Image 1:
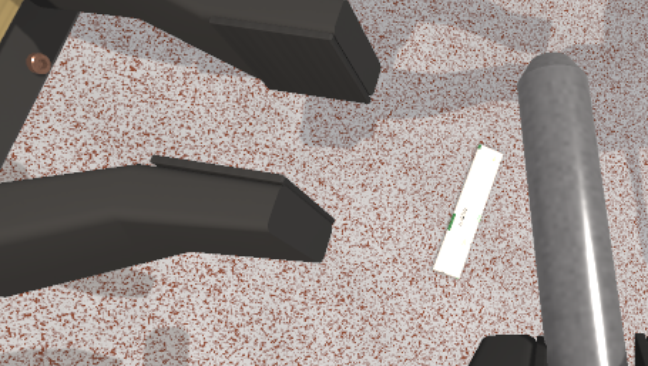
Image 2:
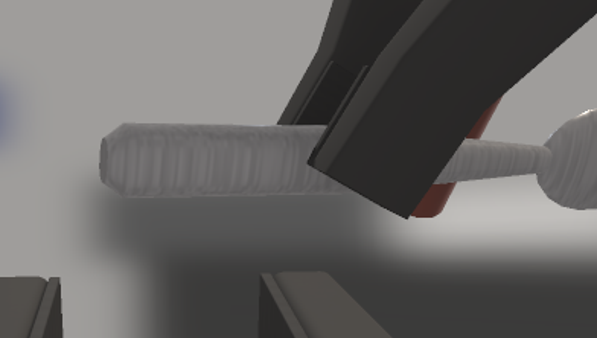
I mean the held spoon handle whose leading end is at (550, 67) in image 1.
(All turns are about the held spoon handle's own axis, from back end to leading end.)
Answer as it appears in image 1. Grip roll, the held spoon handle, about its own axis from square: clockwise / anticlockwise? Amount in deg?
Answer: Anticlockwise, 2 degrees
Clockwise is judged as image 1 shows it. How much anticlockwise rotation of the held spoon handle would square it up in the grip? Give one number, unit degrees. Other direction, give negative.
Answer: -2
